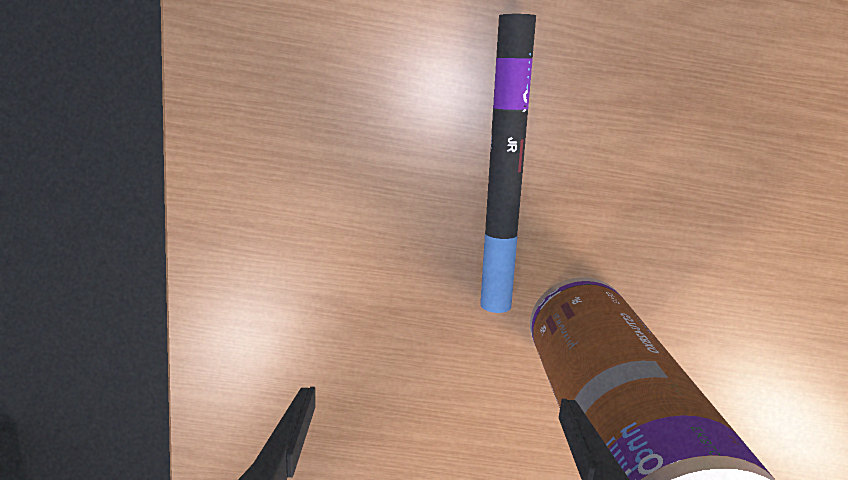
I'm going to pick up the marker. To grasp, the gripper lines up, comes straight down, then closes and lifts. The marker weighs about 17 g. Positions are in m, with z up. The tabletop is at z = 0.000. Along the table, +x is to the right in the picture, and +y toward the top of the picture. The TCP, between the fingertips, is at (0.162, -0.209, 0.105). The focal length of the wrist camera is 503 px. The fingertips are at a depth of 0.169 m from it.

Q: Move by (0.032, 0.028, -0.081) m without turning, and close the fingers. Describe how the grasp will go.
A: The fingers miss it, and close on air.

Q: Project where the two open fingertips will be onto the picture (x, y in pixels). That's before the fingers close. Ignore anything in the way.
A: (415, 236) and (589, 245)

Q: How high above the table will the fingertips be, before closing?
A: 0.024 m
